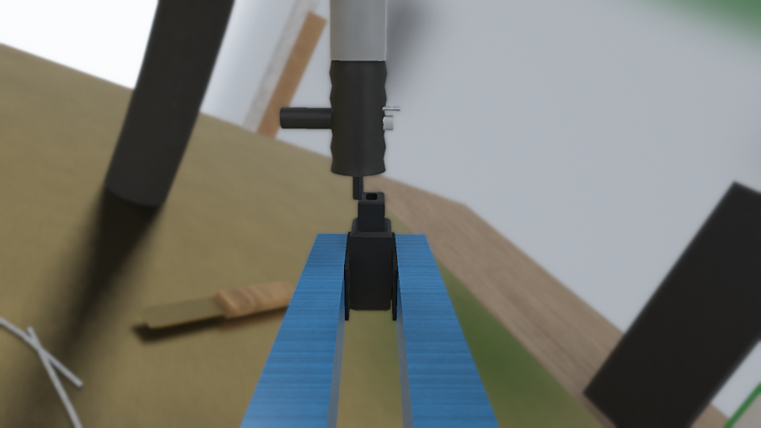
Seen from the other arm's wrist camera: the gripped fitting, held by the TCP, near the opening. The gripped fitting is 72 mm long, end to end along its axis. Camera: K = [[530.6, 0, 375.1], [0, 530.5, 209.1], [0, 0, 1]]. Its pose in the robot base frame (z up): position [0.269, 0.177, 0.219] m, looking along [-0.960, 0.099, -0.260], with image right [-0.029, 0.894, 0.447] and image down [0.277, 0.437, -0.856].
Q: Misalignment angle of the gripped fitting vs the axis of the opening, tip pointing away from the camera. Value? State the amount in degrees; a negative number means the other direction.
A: 0
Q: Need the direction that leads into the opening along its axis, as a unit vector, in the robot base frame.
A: [0.00, 0.44, -0.90]
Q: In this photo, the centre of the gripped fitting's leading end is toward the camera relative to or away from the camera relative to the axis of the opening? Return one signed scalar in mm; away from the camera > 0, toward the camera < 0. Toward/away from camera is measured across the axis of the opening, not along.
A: -13
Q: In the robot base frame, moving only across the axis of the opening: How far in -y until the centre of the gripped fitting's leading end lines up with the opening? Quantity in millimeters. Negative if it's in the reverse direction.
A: -2
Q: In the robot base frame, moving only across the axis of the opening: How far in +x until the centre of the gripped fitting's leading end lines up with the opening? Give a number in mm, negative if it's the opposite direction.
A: -13
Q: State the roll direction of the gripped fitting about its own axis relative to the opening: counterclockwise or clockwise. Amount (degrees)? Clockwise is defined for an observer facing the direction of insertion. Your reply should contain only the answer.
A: clockwise, 2°
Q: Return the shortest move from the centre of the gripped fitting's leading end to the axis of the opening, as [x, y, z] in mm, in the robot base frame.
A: [-12.8, 1.9, 0.9]
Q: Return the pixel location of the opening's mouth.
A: (371, 196)
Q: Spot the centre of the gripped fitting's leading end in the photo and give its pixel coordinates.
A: (358, 196)
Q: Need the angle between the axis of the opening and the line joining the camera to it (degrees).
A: 75°
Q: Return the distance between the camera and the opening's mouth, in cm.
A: 11.2 cm
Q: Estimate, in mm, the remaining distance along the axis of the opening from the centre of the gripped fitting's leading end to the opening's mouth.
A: 3 mm
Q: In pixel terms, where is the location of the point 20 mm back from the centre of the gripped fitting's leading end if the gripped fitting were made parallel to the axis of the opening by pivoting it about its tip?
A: (358, 86)
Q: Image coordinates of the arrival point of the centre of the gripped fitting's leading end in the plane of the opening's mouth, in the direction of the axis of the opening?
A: (358, 213)
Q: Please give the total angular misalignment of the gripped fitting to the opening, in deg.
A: 0°
